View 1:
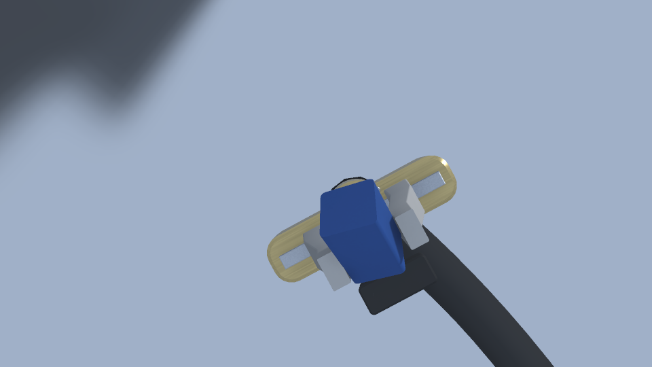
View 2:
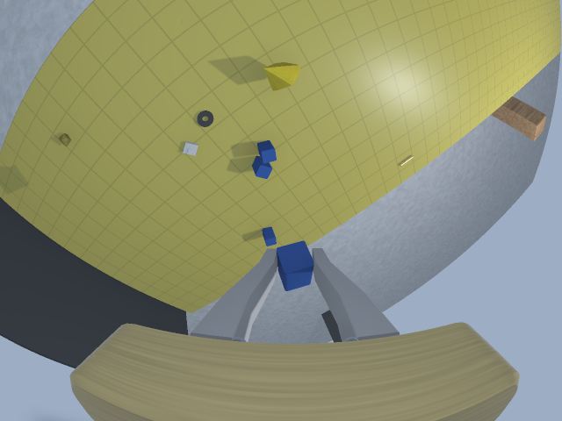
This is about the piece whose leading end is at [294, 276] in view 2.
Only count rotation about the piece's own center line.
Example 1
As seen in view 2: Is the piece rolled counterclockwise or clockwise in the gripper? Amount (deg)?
18 deg counterclockwise
